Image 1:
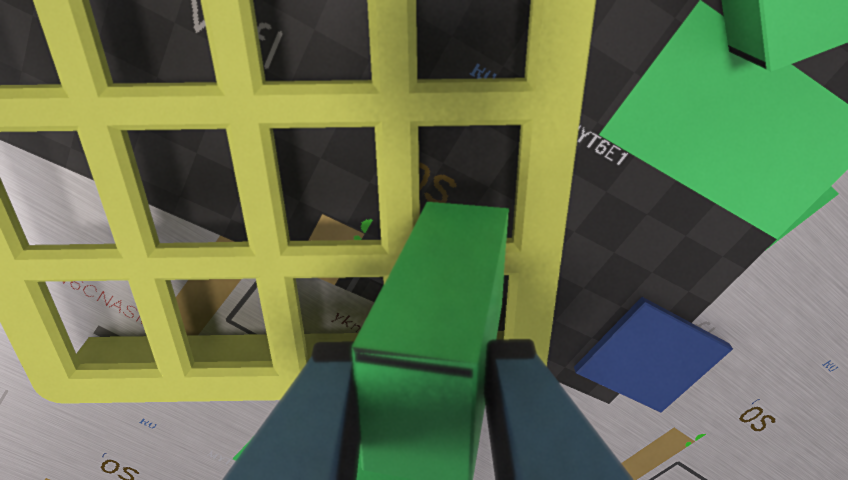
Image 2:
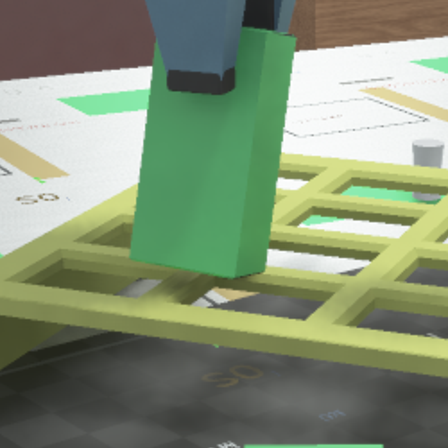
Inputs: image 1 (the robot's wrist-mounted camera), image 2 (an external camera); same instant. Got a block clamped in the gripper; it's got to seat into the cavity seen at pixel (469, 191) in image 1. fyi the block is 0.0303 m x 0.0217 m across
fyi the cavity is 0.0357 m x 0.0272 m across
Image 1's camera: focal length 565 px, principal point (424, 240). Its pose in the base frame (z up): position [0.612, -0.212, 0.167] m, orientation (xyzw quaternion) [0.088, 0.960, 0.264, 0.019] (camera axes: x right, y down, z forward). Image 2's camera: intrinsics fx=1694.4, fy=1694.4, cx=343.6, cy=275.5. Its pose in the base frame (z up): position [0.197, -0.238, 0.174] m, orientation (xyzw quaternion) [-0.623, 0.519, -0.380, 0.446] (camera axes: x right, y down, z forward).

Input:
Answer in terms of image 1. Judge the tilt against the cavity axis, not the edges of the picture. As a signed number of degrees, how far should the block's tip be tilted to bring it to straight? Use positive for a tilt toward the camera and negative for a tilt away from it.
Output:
+5°

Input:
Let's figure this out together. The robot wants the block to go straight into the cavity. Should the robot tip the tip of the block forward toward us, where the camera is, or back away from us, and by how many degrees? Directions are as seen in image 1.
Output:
Forward toward us, 5 degrees.

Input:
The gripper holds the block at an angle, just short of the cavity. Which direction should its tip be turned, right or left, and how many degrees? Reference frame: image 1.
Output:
Left, 12 degrees

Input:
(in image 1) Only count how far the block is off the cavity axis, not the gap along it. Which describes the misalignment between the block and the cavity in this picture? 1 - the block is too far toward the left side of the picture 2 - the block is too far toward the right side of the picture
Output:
1

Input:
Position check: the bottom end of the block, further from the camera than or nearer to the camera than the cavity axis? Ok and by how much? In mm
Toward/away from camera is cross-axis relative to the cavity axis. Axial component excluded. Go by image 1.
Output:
16.6 mm further

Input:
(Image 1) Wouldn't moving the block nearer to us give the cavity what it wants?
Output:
Yes
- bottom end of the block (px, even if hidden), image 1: (465, 253)
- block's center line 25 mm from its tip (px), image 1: (450, 303)
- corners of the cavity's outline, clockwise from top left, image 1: (417, 128), (524, 127), (514, 246), (419, 248)
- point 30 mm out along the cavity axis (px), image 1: (479, 249)
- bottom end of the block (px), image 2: (197, 267)
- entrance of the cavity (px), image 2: (255, 292)
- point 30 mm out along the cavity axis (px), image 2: (255, 182)
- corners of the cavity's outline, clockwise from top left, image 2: (172, 300), (214, 270), (336, 285), (300, 317)
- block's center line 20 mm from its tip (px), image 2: (207, 192)
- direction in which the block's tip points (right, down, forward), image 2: [-0.14, 0.98, 0.13]
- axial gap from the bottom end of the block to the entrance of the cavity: 4.9 mm
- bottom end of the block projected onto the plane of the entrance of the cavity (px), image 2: (198, 284)
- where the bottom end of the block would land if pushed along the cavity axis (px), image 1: (464, 244)

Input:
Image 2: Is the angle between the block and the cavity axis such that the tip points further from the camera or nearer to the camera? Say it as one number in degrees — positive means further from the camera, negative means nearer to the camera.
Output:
-10

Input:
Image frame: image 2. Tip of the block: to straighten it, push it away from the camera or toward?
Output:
Away

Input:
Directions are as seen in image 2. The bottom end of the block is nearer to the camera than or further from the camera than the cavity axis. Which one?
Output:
further

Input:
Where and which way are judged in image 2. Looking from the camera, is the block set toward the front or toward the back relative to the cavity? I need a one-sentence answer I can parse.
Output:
It is set toward the back.
